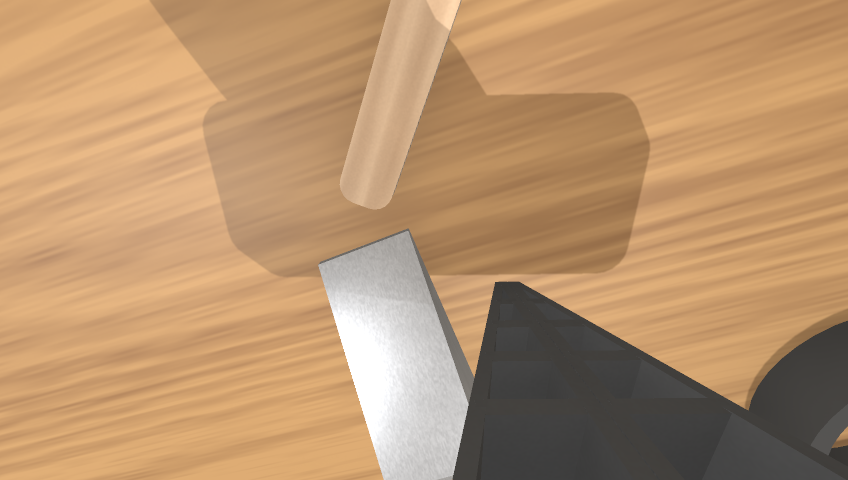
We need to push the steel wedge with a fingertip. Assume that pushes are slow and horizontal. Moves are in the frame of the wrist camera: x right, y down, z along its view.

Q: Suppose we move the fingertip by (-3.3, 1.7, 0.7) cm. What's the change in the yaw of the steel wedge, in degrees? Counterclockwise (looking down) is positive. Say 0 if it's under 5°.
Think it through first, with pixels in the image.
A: The push goes from (506, 291) to (416, 333).
In the image, it goes mostly left.
The center of mass is at (412, 367).
The push's line passes above the center of mass.
Pushing left, above the center of mass, turns it counterclockwise.
Answer: 19

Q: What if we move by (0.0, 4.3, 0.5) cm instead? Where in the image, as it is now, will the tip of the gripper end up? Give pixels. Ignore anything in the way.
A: (502, 402)

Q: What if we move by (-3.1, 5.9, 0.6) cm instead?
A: (421, 440)
